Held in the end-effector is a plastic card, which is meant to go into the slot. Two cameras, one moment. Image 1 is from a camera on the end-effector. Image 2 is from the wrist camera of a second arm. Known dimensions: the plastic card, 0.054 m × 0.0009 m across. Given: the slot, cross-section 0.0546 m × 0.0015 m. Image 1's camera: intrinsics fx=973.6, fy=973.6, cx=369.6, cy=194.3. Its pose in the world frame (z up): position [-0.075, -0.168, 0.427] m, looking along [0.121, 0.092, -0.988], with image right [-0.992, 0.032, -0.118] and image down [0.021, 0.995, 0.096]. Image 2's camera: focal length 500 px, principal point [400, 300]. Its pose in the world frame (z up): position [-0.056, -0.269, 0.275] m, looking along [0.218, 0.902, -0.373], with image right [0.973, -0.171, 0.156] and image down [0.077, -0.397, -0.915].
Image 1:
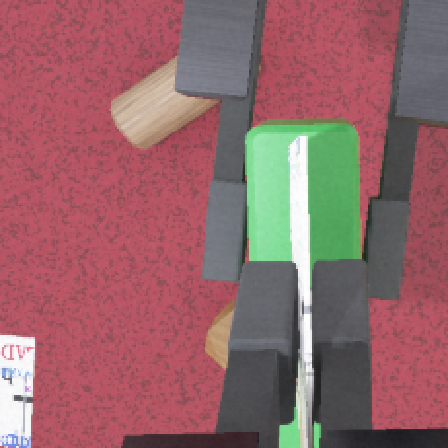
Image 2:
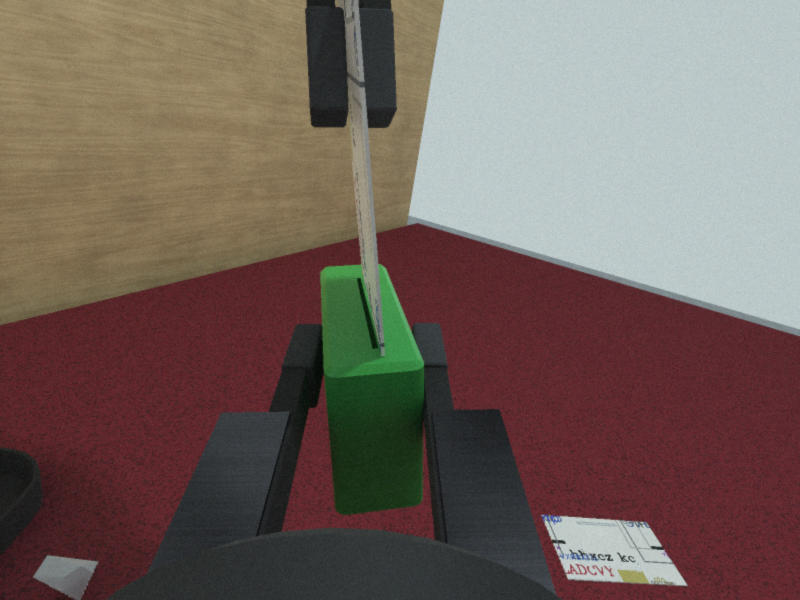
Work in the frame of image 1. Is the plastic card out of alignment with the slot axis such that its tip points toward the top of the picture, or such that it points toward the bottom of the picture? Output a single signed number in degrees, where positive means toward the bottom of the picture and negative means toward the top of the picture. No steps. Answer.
+4
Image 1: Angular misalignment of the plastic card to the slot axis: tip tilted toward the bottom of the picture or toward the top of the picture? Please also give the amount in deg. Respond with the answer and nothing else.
down, 4°
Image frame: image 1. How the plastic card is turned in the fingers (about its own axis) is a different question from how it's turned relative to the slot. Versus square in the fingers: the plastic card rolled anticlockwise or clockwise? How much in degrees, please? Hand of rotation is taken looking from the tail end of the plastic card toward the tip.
0°
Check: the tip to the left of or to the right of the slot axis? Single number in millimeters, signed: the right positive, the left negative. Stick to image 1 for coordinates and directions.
-1.6
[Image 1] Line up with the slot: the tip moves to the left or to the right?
right
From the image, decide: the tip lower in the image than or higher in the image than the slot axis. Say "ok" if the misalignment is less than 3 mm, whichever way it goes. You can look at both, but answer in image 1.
higher
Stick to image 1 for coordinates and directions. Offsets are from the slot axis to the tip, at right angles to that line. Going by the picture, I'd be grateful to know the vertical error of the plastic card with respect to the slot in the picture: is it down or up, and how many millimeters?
Up, 5.2 mm
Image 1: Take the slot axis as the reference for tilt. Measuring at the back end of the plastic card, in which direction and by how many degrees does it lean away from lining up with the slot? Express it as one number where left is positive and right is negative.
-3°
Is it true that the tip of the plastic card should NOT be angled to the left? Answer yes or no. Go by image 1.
yes
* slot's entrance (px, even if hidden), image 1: [301, 288]
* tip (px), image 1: [294, 267]
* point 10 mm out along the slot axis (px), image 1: [300, 297]
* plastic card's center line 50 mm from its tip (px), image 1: [300, 298]
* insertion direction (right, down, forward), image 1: [-0.05, -0.11, 0.99]
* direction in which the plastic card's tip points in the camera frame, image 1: [-0.10, -0.03, 0.99]
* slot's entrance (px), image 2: [365, 307]
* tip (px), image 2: [371, 307]
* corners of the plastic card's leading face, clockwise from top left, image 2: [362, 273], [365, 273], [384, 353], [381, 353]
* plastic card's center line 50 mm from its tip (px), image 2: [357, 136]
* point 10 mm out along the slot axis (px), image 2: [364, 277]
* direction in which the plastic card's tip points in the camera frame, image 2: [0.05, 0.88, 0.46]
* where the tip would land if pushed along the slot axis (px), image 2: [372, 314]
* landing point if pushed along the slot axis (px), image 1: [294, 265]
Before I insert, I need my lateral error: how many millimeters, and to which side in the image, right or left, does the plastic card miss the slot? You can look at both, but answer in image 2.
1.9 mm, right
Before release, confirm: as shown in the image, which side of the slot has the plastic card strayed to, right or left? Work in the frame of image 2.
Right
